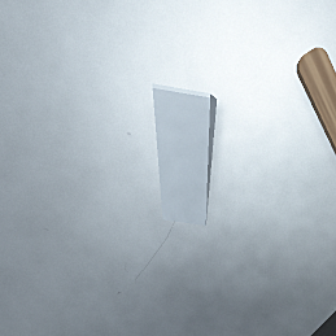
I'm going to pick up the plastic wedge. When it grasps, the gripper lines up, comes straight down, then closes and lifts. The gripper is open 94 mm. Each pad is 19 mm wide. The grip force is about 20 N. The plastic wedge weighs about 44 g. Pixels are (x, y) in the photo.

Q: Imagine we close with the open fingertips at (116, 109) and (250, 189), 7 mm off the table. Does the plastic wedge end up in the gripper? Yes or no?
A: Yes
